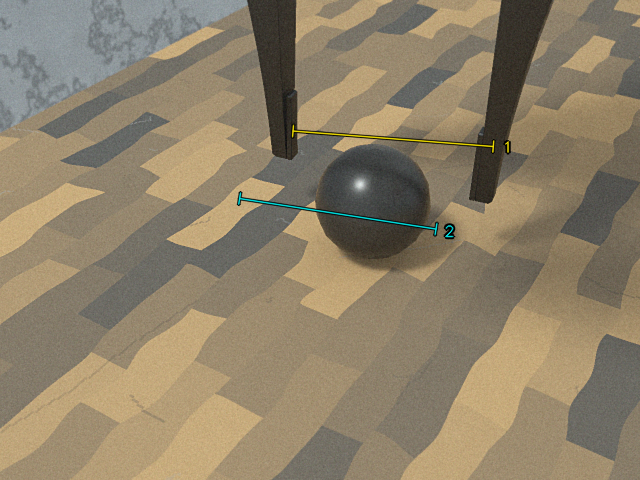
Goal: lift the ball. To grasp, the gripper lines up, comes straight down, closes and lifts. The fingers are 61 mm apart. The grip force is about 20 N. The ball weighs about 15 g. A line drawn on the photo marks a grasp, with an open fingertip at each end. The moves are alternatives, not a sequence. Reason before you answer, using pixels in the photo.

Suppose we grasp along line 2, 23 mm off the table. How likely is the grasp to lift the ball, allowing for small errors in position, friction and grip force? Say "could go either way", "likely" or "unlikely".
Open fingertips: [239, 198] and [436, 229]
Way in: clear.
The fingers overlap it by 7 mm from their tips.
They only catch its edge, so the first finger pushes it aside.
Answer: unlikely

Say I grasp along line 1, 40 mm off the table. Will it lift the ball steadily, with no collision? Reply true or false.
Open fingertips: [293, 131] and [493, 146]
Way in: clear.
Between the pads: nothing. They close 4 mm short of it.
Answer: false
